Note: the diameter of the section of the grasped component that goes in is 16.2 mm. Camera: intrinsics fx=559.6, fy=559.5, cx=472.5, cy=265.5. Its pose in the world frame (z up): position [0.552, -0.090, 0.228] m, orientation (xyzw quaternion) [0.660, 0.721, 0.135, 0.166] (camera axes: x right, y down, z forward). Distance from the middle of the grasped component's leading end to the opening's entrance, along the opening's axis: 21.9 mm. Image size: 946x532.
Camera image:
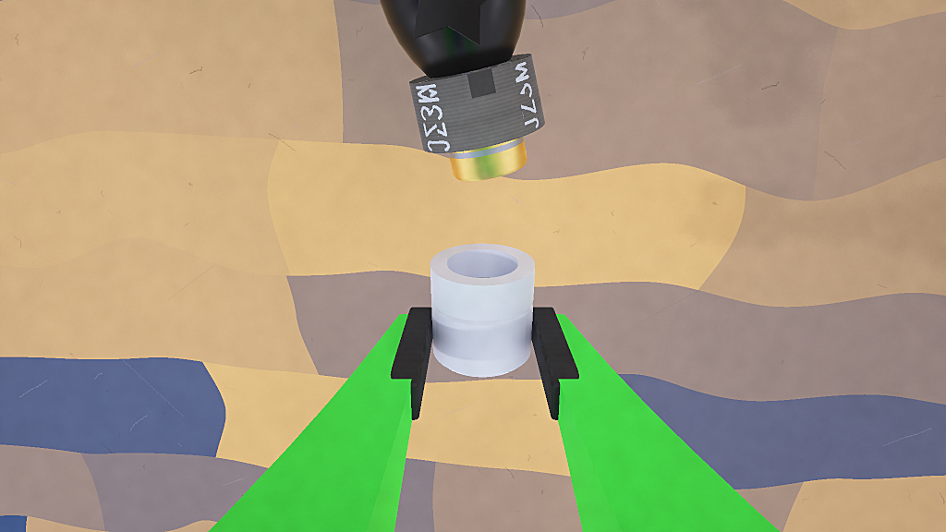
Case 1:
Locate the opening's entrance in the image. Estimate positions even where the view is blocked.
(482, 262)

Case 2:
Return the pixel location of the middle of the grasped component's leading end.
(490, 169)

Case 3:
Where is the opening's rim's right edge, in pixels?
(518, 263)

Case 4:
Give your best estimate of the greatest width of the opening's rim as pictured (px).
71

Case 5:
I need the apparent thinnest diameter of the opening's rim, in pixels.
29

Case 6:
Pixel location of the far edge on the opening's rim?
(482, 249)

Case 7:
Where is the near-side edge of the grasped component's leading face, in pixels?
(490, 178)

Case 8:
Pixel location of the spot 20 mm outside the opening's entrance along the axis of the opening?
(483, 178)

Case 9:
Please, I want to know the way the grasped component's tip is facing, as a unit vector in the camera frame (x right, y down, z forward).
[0.21, 0.89, 0.39]

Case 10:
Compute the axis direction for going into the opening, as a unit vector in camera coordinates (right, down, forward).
[0.00, 0.91, 0.41]

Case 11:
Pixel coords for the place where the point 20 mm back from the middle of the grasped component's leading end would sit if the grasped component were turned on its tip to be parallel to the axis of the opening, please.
(491, 71)

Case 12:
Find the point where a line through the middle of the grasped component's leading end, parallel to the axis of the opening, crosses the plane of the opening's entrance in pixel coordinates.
(489, 262)

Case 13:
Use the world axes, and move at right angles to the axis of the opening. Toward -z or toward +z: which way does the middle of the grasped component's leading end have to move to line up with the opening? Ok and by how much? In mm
0.1 mm +z

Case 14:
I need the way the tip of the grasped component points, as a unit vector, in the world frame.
[0.96, 0.28, 0.00]

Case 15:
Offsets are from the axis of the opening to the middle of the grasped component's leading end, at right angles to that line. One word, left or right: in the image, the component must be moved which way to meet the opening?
left

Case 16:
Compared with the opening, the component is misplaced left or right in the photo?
Right

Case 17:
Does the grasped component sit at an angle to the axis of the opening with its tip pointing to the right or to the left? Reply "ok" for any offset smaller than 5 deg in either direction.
Right

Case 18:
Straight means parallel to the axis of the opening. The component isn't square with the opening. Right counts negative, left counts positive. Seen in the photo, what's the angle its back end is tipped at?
12°
